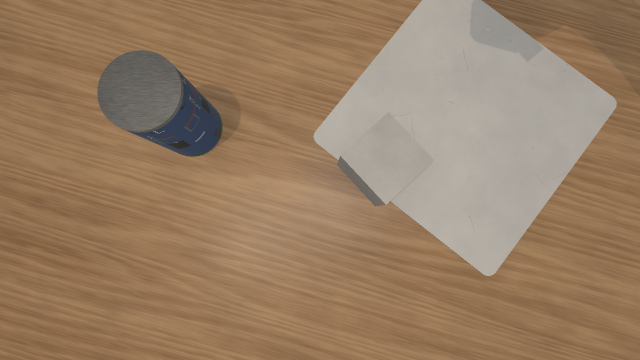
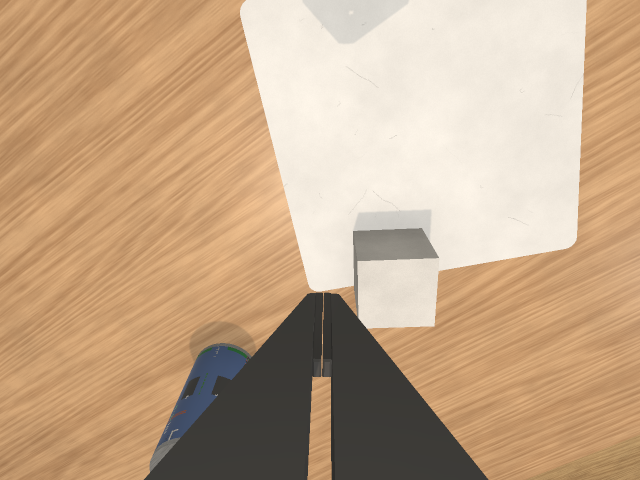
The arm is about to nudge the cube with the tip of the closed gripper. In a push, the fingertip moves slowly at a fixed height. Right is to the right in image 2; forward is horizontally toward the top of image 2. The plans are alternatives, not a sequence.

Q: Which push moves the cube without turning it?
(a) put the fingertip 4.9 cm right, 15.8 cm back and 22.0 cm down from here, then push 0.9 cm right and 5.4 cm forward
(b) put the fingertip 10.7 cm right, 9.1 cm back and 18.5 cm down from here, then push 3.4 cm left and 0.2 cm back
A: (a)

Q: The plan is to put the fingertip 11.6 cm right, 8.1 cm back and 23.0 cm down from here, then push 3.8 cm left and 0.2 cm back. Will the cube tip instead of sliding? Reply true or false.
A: false

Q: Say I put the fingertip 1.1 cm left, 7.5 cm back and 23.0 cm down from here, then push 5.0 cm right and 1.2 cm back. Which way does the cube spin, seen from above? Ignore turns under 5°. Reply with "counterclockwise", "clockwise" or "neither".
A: clockwise

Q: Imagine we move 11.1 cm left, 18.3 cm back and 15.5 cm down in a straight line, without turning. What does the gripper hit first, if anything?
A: Nothing

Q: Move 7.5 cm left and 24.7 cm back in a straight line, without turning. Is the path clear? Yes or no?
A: Yes

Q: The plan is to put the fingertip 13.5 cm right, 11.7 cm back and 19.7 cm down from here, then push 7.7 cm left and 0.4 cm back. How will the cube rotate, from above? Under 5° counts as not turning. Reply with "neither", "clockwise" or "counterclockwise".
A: clockwise
